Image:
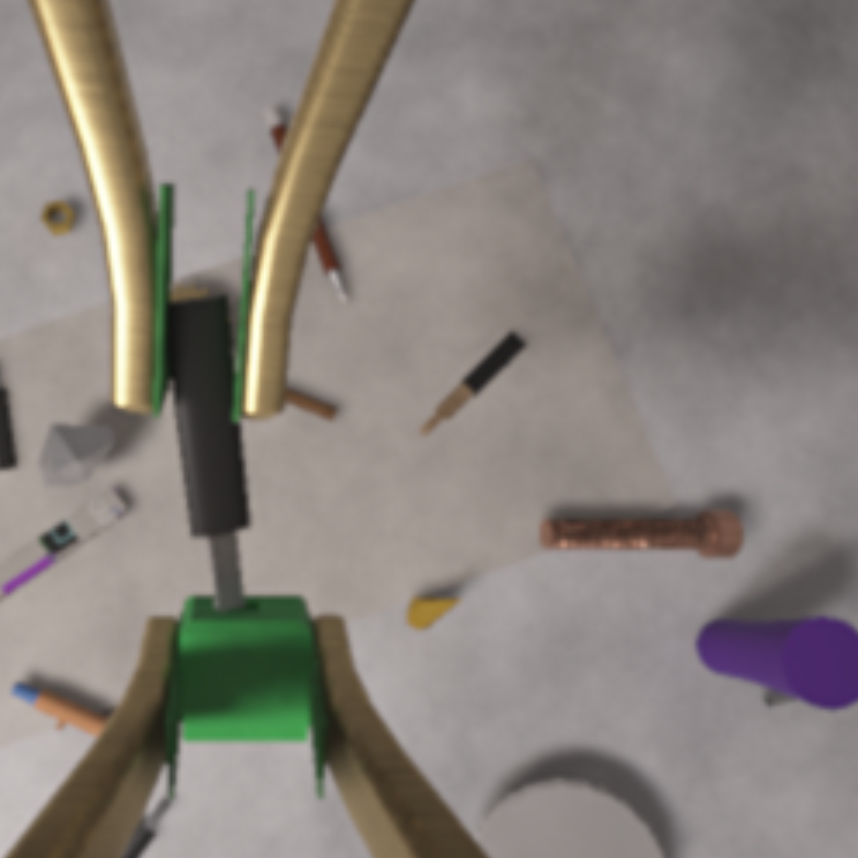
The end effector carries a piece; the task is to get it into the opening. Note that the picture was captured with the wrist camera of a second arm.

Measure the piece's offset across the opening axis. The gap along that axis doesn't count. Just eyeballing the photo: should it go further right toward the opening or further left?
It should go further right.
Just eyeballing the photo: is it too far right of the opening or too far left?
It's too far left.
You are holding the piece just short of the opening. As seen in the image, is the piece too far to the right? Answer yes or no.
No
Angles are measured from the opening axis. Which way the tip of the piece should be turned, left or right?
It should be turned to the left.
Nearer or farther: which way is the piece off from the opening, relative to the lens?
Nearer
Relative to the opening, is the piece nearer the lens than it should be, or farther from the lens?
Nearer
